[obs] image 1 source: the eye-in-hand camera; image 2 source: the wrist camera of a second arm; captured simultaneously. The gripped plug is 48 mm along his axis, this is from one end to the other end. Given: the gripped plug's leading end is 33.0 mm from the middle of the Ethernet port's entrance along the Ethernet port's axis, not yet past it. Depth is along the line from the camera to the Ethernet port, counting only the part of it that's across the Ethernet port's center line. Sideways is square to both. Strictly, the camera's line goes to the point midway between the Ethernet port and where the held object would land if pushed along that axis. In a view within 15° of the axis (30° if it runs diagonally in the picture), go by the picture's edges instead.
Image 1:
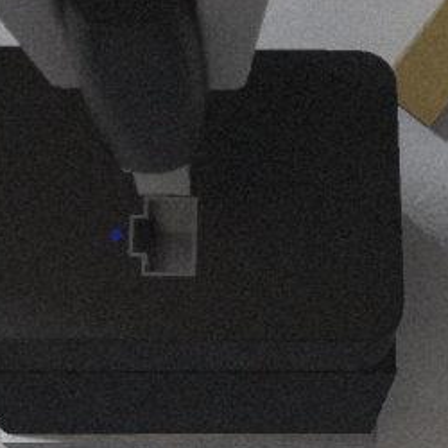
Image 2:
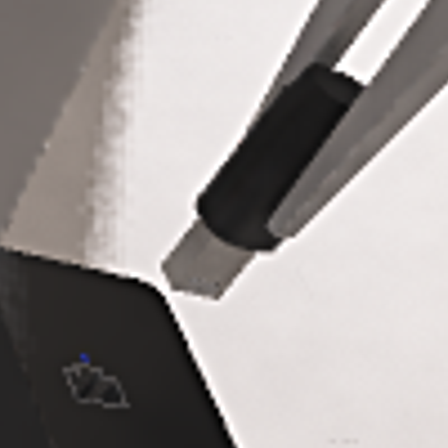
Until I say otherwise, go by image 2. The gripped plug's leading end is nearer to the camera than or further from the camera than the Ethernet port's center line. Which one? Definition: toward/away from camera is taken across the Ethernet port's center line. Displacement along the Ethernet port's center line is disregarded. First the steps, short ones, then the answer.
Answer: Image 2: tip at [188, 283], Ethernet port at [96, 388]
Image 1: tip at [165, 155], Ethernet port at [169, 235]
Let g be the gap along the axis, d the offset away from image 2's camera, and s the offset to the right in image 2
s ≈ 1.3 mm
In image 2 it looks 26.7 mm out along the axis: 0.84 g + 0.54 d = 26.7
In image 1 it looks 10.7 mm out along the axis: 0.35 g + 0.81 d + 0.48 s = 10.7
Solving: g = 32.9 mm, d = -1.8 mm
So: nearer
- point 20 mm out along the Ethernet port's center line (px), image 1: [158, 189]
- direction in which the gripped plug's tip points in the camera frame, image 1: [-0.04, 0.33, 0.94]
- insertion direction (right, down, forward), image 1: [-0.04, 0.33, 0.94]
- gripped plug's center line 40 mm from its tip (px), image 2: [318, 122]
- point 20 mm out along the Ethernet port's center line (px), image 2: [149, 322]
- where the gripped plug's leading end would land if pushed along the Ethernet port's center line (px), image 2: [98, 396]
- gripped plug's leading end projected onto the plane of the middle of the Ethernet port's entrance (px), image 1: [183, 238]
